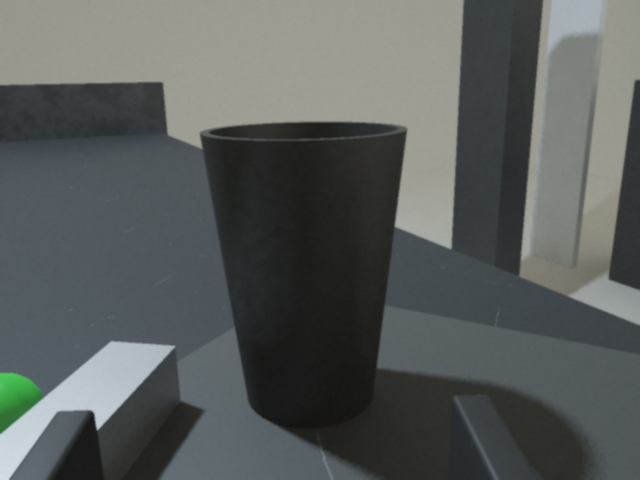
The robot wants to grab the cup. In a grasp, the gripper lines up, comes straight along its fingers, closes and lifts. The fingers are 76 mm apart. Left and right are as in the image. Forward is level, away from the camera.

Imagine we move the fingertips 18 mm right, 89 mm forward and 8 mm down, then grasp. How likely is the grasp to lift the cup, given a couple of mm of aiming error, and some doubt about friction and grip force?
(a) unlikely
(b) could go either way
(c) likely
a

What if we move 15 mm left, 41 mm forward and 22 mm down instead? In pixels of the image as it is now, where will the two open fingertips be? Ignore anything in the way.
(111, 431) and (364, 421)

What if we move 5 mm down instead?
(104, 476) and (447, 461)

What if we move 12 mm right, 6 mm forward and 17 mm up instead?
(155, 370) and (498, 358)

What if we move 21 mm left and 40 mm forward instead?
(79, 368) and (345, 358)

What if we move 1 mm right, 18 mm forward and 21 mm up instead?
(122, 332) and (440, 321)
